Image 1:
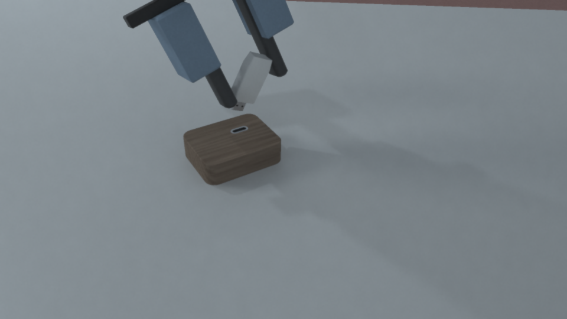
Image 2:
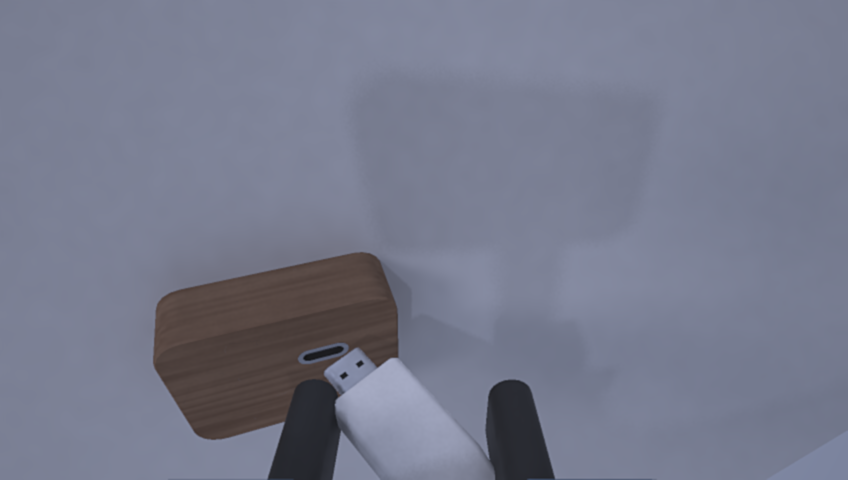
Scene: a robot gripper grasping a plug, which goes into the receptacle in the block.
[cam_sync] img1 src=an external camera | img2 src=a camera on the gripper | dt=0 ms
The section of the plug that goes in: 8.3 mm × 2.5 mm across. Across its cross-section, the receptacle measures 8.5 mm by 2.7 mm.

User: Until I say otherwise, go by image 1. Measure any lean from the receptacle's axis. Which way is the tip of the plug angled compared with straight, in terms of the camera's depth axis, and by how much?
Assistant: Toward the camera, 5.7°

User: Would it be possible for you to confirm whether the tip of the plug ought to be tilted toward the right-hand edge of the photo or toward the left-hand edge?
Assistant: It ought to be tilted toward the right-hand edge.

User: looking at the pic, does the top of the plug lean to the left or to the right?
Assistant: right

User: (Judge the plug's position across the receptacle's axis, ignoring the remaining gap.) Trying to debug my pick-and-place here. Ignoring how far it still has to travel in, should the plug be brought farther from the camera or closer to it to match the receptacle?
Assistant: Closer

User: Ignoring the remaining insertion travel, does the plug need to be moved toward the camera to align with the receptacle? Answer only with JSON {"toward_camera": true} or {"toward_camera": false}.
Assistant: {"toward_camera": true}

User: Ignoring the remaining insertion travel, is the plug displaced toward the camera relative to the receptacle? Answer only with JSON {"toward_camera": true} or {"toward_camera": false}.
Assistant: {"toward_camera": false}

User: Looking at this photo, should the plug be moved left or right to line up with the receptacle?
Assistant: It should be moved right.
